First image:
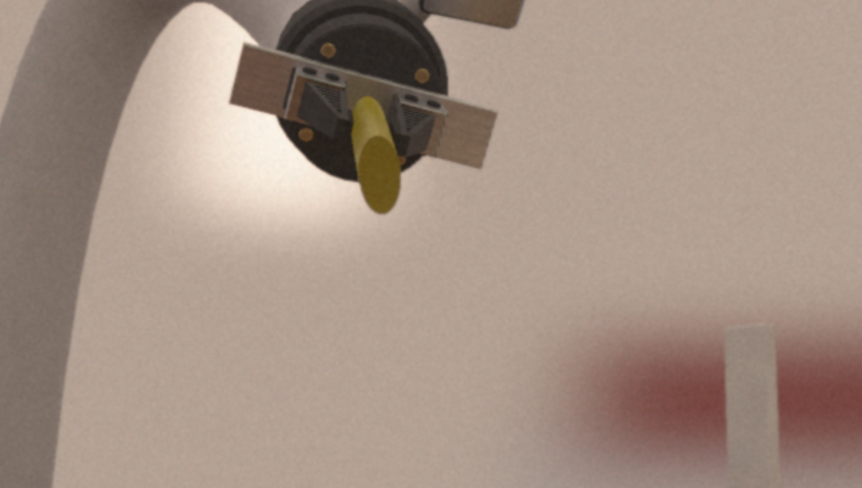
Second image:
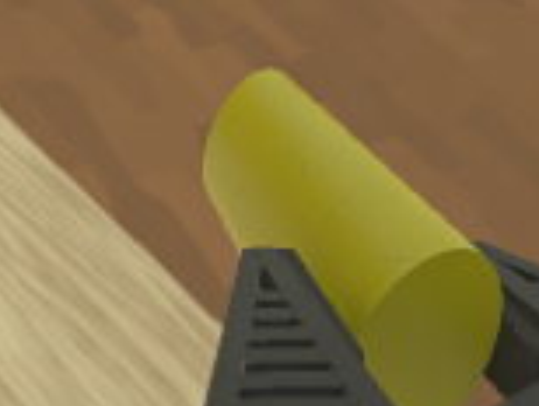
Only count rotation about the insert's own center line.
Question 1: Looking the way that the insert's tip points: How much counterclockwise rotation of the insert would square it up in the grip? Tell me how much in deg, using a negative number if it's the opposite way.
19
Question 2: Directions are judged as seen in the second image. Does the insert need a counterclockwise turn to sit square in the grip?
yes
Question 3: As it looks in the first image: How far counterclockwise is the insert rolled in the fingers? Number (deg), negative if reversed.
19
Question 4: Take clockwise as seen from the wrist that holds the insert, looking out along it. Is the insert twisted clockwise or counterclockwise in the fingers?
clockwise
